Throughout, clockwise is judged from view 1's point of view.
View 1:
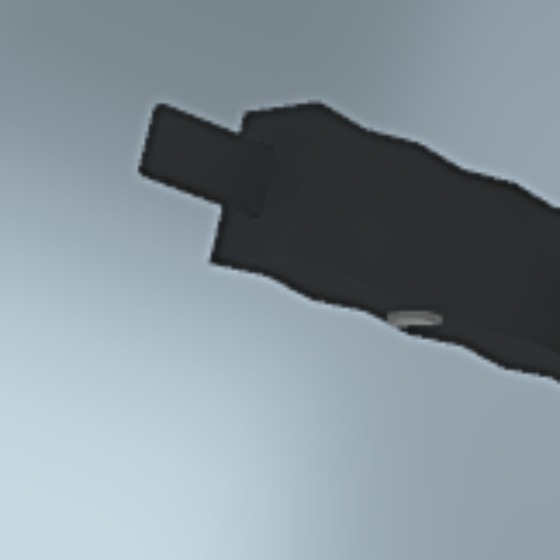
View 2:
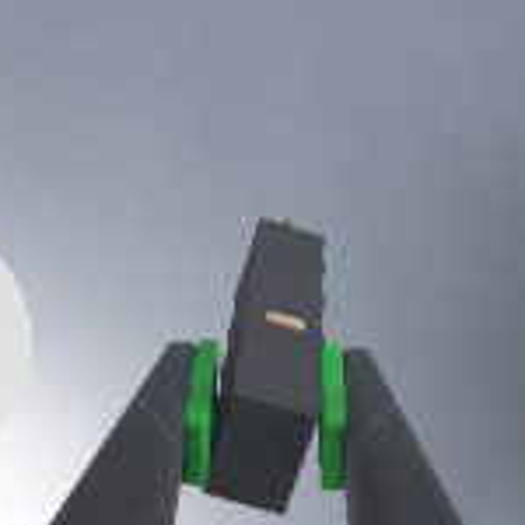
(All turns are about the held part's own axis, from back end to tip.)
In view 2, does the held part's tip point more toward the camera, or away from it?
Away

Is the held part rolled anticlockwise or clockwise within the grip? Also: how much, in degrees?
Anticlockwise, 15°
